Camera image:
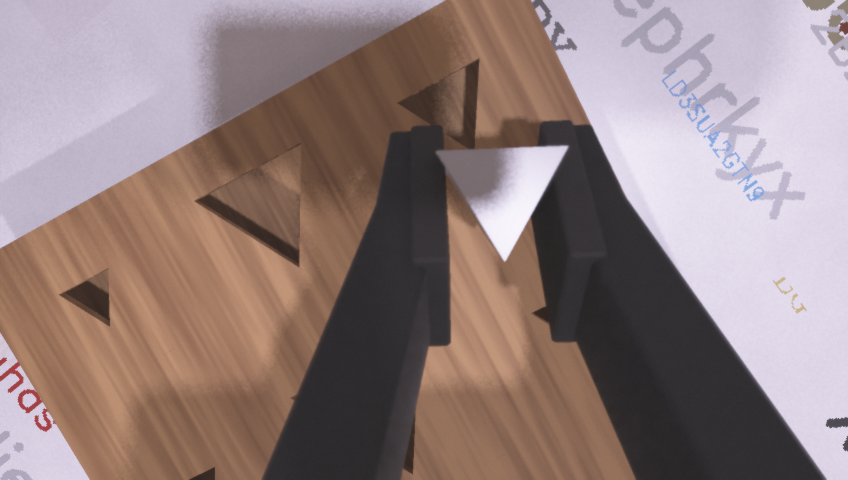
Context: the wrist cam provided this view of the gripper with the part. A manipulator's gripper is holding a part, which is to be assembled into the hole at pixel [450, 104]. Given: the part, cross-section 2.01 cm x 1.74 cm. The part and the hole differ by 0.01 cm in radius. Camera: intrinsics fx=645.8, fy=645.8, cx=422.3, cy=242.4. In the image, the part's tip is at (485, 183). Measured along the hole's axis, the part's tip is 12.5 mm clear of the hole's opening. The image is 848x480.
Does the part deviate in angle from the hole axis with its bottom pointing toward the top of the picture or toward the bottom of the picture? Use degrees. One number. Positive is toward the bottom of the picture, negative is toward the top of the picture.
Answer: 1.8

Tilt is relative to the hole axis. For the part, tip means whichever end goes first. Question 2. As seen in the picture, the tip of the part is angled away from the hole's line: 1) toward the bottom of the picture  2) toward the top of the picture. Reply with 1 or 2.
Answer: 1

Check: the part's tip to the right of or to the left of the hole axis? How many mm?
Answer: 8 mm right

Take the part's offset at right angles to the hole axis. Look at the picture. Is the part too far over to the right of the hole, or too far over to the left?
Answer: right

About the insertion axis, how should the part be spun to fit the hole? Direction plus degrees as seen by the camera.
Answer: CCW 25.5°

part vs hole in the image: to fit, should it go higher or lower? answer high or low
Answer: high

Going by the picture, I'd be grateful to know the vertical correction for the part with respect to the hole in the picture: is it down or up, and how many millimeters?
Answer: Up, 17 mm

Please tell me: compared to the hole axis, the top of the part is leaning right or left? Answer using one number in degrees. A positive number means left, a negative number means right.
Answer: -2.3

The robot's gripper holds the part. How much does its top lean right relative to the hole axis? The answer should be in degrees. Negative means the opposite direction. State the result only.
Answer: 2.3
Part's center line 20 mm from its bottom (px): (494, 184)
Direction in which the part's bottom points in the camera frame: [0.02, -0.11, 0.99]
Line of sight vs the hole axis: 4.1°
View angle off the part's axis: 4.6°
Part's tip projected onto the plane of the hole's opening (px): (483, 180)
